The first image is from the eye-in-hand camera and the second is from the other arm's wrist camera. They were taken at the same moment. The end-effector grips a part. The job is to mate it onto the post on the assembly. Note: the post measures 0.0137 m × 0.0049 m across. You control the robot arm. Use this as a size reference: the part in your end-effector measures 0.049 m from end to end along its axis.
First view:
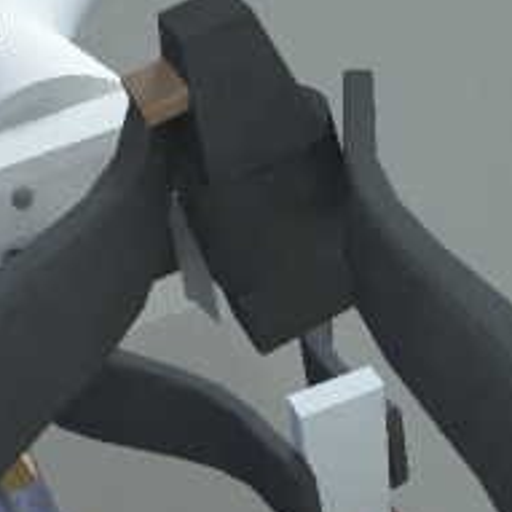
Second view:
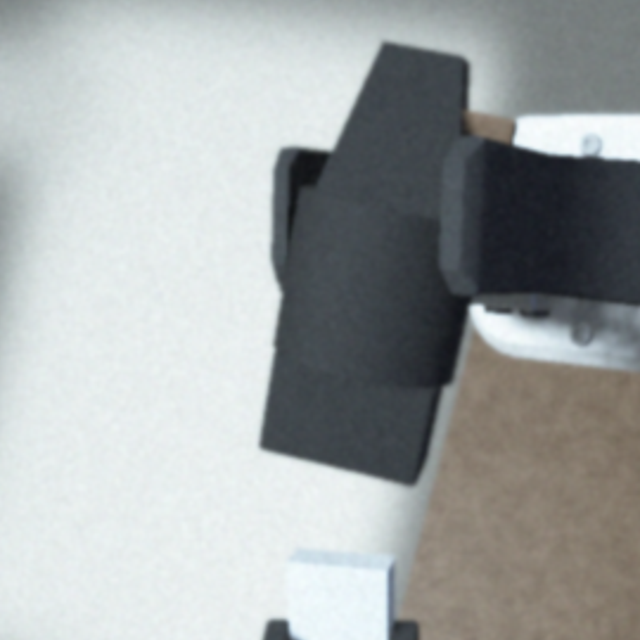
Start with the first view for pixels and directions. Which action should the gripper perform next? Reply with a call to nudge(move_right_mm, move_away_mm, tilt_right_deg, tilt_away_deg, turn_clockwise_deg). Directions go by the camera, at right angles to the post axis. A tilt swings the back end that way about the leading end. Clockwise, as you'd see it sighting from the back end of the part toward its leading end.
nudge(2.8, -2.8, 10, 5, 2)
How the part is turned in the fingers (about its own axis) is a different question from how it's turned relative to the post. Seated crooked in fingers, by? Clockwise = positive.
-28°
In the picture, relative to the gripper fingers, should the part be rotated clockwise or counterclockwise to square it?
It should be rotated clockwise.
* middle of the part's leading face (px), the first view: [307, 302]
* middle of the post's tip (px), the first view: [335, 391]
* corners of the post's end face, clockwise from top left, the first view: [286, 396], [369, 365], [384, 385], [300, 417]
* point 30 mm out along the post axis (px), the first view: [320, 233]
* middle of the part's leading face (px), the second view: [344, 455]
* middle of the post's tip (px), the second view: [341, 559]
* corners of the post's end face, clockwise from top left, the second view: [296, 547], [395, 556], [387, 571], [286, 562]
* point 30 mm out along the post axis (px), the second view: [338, 335]
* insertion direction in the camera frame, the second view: [-0.02, 0.92, 0.40]
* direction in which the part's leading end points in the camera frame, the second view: [-0.21, 0.89, 0.40]
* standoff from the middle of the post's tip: 15.7 mm
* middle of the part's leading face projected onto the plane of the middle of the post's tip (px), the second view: [346, 571]
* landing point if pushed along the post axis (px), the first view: [315, 379]
